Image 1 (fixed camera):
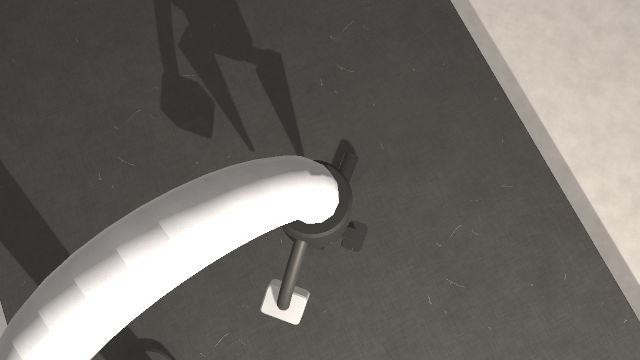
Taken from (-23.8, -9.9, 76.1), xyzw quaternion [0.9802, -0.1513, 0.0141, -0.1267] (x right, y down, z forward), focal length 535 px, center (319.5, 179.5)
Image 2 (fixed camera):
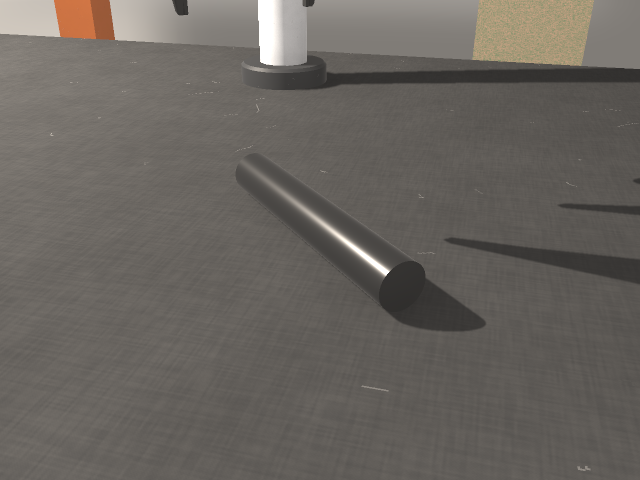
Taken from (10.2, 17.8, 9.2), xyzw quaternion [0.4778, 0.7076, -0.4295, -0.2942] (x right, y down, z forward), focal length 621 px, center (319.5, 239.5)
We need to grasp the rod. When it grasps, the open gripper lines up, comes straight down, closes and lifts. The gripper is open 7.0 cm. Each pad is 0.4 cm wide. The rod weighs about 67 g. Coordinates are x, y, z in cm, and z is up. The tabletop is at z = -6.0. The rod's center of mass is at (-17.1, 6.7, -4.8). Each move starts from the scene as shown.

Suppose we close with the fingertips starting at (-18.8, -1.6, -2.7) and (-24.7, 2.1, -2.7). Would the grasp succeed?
No.

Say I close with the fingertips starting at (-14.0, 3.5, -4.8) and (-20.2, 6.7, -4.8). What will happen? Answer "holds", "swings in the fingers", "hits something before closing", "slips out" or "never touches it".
holds

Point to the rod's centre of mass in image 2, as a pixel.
(314, 218)

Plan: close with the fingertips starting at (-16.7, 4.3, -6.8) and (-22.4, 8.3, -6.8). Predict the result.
A finger hits the table on the way in.

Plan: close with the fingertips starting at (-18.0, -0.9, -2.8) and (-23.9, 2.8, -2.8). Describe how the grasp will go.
The fingers miss it, and close on air.

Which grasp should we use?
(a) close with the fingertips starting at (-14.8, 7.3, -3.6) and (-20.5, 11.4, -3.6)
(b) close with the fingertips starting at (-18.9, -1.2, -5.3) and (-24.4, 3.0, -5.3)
(b)

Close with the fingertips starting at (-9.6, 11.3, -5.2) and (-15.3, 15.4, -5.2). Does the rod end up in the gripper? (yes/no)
no

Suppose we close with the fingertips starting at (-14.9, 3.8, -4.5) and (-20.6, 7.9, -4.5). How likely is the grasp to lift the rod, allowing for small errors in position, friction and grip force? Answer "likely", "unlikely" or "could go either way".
could go either way
